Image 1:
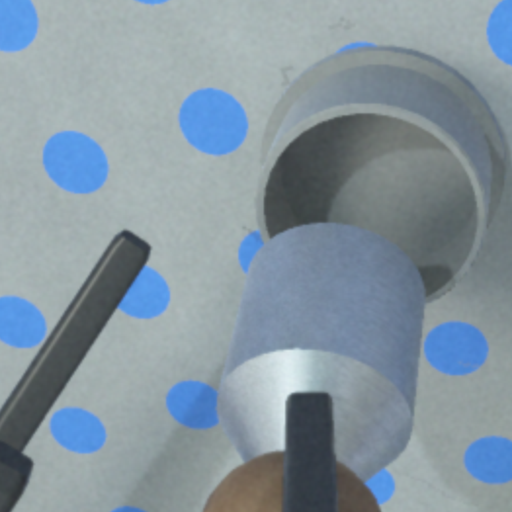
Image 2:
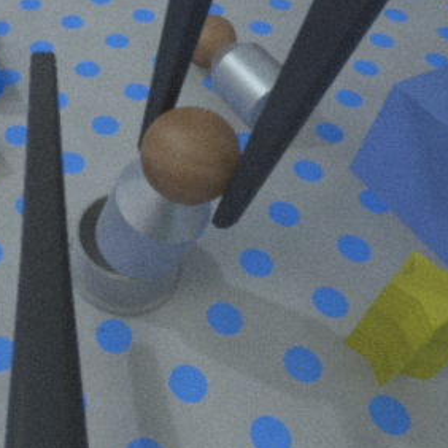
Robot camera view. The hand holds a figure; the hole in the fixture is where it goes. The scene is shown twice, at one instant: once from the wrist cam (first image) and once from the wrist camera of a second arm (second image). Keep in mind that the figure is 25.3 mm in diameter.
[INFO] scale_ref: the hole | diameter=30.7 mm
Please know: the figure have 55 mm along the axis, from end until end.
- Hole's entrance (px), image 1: (369, 216)
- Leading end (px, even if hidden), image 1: (335, 290)
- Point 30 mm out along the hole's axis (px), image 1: (340, 327)
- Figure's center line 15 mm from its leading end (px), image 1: (322, 367)
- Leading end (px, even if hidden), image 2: (138, 238)
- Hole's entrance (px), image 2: (128, 232)
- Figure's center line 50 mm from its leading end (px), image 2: (199, 141)
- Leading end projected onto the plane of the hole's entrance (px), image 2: (135, 255)
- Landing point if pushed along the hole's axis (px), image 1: (344, 260)
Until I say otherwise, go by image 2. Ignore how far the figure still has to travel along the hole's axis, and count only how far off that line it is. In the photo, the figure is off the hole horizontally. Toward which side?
The right side
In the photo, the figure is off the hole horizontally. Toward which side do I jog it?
The left side
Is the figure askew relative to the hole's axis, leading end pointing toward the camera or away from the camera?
Away
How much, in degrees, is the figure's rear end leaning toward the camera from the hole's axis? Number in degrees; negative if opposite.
7
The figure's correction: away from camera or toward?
Away from the camera.
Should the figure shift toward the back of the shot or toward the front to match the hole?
Toward the back
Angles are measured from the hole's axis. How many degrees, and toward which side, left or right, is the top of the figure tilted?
10 degrees, right
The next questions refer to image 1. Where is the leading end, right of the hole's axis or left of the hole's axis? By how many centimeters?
Left, 0.19 cm
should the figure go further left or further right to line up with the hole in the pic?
further right
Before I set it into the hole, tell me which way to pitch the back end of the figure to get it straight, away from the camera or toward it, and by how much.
Toward the camera by 12°
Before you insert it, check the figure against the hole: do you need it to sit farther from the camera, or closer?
Closer
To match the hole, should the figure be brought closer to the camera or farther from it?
Closer
